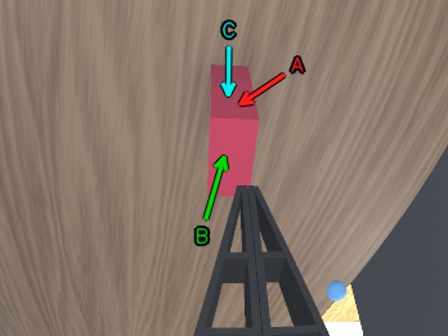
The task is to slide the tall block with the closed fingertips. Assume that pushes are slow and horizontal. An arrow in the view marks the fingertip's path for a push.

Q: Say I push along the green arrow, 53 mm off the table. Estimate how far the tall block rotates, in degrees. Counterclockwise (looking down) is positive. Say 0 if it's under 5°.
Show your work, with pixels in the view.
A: The push goes from (206, 218) to (223, 157).
In the view, it goes mostly up.
The center of mass is at (229, 126). Projected to the push's height, it's at (229, 138).
The push's line passes through the center of mass.
Pushing up, through the center of mass, slides it with almost no turn.
Answer: 0
